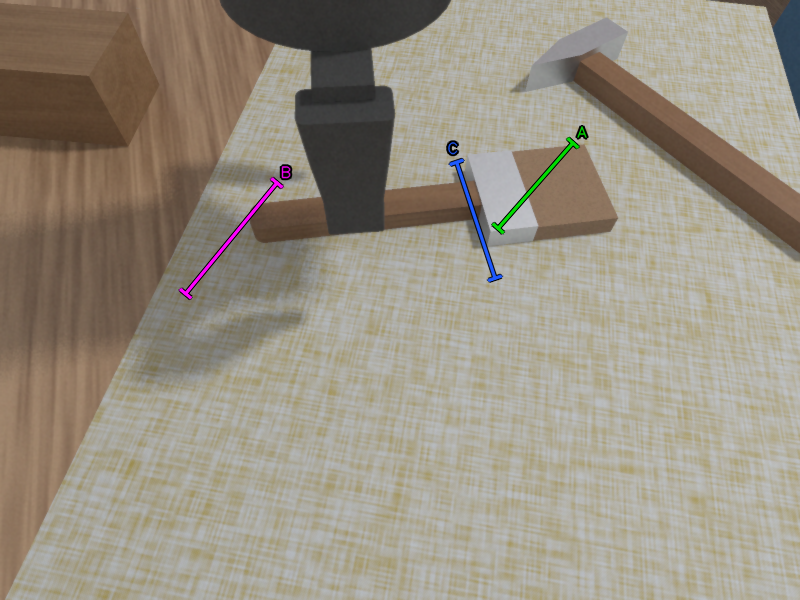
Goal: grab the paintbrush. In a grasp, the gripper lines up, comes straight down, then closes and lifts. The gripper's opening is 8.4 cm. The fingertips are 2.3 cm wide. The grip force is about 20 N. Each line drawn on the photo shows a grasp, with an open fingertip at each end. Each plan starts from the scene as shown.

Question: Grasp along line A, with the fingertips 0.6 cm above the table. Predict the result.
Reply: A finger hits the paintbrush on the way in.

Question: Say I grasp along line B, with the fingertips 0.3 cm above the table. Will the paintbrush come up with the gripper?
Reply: No.
